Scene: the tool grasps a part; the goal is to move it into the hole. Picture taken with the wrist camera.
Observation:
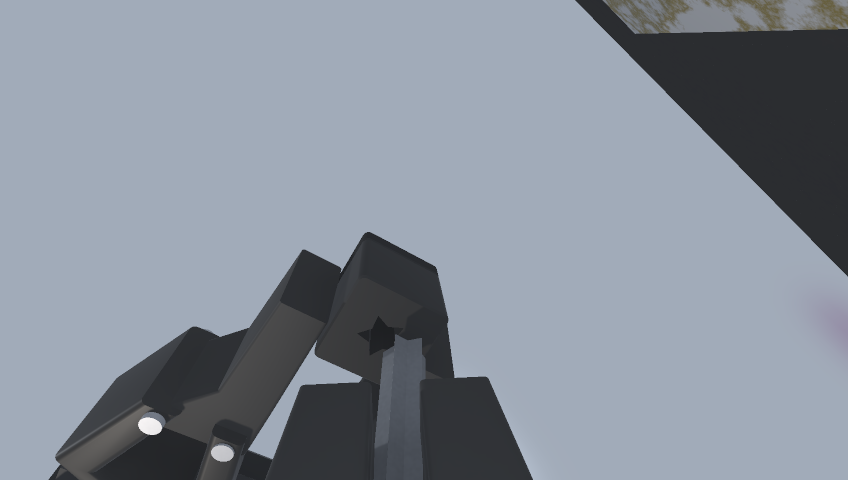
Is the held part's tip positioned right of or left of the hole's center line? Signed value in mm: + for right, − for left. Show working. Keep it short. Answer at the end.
Tip at (405, 348), hole at (381, 337)
Gap along the axis ≈ 1.9 mm
Pushed straight in, it lands at (405, 342)
Its miss has a component of 23.8 px right
Scale that way ≈ 5.35 px/mm
Offset = 23.8 / 5.35 = 4.4 mm
=> 4.4
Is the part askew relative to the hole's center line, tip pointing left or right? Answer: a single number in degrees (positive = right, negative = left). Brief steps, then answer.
Tip at (405, 348)
20 mm back along its center line: (402, 438)
If it were straight, that would be at (410, 424)
The difference has a component of 8.3 px left
At about 6.75 px/mm, that's 8.3 / 6.75 = 1.2 mm
Its rear end leans asin(1.2 / 20) = 3° that way, so its tip points right
=> 3
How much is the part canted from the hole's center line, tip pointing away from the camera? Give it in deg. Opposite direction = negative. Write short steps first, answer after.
Tip at (405, 348)
20 mm back along its center line: (402, 438)
If it were straight, that would be at (410, 424)
The difference has a component of 14.6 px farther from the camera
At about 5.4 px/mm, that's 14.6 / 5.4 = 2.7 mm
Its rear end leans asin(2.7 / 20) = 8° that way, so its tip points closer to the camera
=> -8
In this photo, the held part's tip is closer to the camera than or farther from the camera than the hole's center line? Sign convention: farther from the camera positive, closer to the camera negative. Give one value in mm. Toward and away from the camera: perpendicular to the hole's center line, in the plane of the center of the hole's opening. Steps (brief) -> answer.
Tip at (405, 348), hole at (381, 337)
Gap along the axis ≈ 1.9 mm
Pushed straight in, it lands at (405, 342)
Its miss has a component of 6.6 px farther from the camera
Scale that way ≈ 4.62 px/mm
Offset = 6.6 / 4.62 = 1.4 mm
=> 1.4
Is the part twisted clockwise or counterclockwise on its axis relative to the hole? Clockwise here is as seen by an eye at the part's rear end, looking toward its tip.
counterclockwise
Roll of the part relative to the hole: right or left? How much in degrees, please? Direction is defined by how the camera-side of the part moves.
left, 21°
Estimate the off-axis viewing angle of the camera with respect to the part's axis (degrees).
41°
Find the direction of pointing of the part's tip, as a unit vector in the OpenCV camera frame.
[-0.01, -0.48, 0.88]
